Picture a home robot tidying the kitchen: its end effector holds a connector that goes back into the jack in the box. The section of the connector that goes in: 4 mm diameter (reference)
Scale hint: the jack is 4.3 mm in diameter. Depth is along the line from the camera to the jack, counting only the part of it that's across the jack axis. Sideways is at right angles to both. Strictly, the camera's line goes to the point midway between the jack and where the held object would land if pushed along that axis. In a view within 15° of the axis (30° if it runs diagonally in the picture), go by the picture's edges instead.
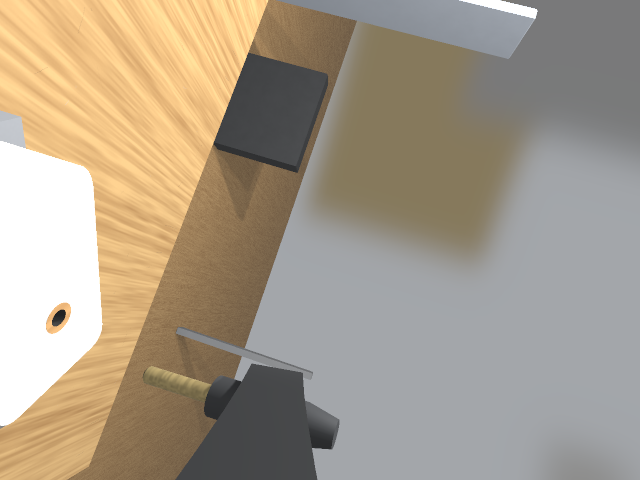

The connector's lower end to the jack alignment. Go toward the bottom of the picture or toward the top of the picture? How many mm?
up, 5 mm
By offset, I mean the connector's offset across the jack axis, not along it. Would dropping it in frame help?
No
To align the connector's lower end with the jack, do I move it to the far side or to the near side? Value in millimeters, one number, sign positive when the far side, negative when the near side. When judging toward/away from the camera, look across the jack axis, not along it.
-3
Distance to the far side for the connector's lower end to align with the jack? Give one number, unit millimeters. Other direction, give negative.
-3
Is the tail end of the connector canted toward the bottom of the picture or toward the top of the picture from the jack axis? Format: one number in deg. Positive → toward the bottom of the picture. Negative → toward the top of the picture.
-2
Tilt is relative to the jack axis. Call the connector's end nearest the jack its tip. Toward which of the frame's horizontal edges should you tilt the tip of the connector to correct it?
Toward the top edge
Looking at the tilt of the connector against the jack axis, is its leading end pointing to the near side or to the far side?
far side
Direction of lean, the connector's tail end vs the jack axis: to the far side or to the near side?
near side
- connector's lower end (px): [146, 374]
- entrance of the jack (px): [58, 317]
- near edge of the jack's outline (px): [53, 315]
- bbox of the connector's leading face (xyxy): [142, 368, 150, 380]
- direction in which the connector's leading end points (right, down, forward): [-0.95, -0.19, 0.25]
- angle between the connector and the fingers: 74 degrees
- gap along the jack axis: 25 mm
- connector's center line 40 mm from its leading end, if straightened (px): [309, 432]
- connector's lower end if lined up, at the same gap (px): [152, 351]
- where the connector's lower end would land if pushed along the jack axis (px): [53, 340]
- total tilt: 10 degrees
